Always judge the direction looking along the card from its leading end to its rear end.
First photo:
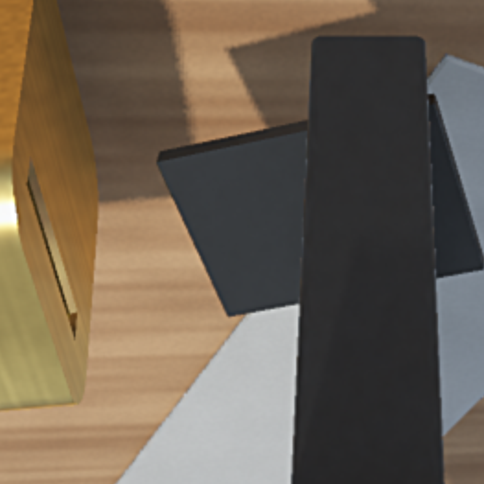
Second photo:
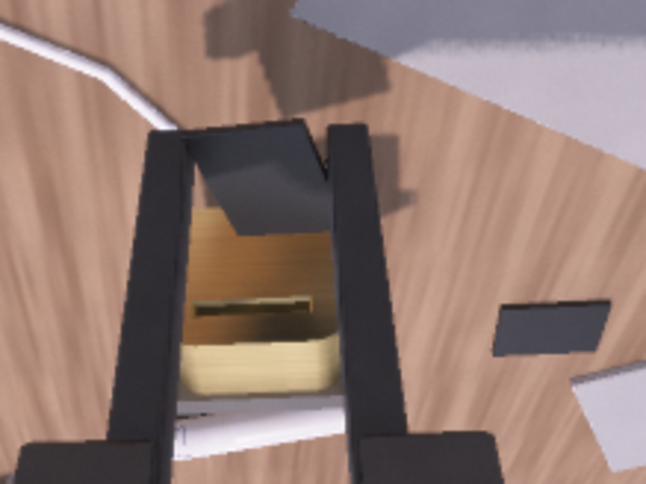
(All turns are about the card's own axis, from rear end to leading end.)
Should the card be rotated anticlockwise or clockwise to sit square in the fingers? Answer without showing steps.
clockwise
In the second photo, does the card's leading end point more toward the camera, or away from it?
away
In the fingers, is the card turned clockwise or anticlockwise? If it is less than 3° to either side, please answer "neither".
anticlockwise
